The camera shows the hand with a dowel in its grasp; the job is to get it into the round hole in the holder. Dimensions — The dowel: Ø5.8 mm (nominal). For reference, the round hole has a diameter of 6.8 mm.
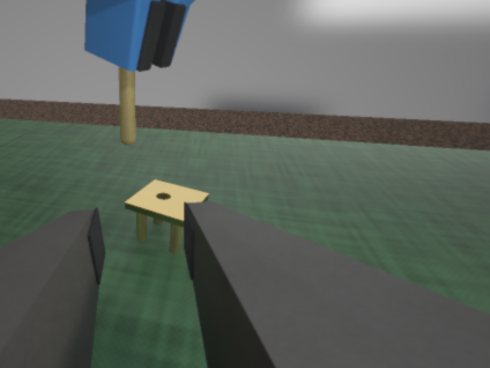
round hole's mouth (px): (163, 196)
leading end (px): (128, 145)
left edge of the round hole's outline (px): (155, 196)
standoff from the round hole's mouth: 26 mm
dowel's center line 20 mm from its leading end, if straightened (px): (127, 89)
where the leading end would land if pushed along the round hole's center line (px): (128, 202)
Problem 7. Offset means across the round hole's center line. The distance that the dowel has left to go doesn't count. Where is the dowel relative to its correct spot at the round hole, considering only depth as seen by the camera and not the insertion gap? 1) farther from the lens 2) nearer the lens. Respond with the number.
2
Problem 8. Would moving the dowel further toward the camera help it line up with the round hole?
No
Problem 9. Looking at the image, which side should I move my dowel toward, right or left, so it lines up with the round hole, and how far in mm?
Right, 15 mm
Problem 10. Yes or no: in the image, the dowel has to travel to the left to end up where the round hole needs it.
No
